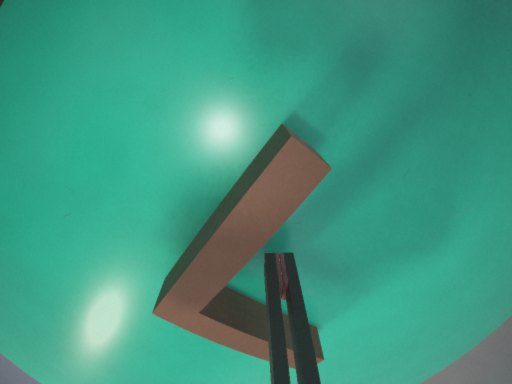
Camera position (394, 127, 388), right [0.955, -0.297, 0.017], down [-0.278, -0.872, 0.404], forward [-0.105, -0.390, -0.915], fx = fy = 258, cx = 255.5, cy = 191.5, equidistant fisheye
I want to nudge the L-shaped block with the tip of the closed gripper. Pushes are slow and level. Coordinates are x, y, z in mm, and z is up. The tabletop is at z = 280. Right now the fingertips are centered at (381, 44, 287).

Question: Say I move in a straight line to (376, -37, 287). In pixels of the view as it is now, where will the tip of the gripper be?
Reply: (298, 344)

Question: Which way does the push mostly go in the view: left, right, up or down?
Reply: down

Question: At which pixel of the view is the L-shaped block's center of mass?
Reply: (242, 289)

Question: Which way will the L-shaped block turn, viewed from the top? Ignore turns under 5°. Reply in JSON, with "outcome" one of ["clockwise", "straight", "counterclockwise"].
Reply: {"outcome": "clockwise"}

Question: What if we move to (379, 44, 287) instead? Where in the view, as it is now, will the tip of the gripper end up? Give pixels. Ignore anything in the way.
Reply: (274, 262)
